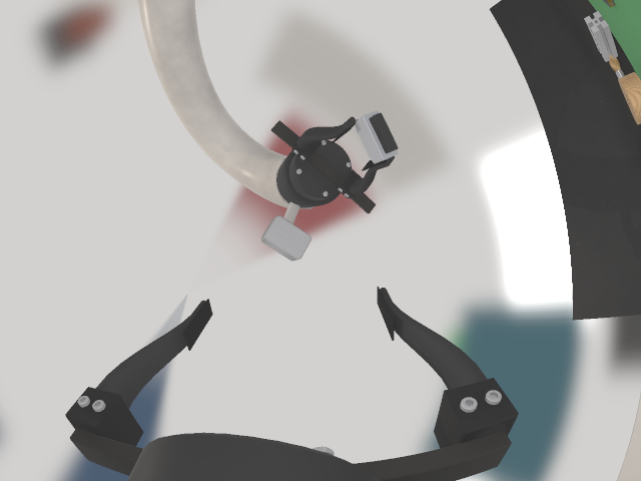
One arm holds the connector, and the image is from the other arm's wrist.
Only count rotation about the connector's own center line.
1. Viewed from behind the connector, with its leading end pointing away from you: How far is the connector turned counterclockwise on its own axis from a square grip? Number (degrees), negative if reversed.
+24.5
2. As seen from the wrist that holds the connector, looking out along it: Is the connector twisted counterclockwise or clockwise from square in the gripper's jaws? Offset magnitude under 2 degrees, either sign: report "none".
counterclockwise
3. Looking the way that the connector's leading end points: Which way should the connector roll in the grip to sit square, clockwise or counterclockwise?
clockwise
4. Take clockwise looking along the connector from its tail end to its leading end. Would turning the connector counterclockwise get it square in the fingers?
no
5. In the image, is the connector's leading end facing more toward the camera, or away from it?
toward
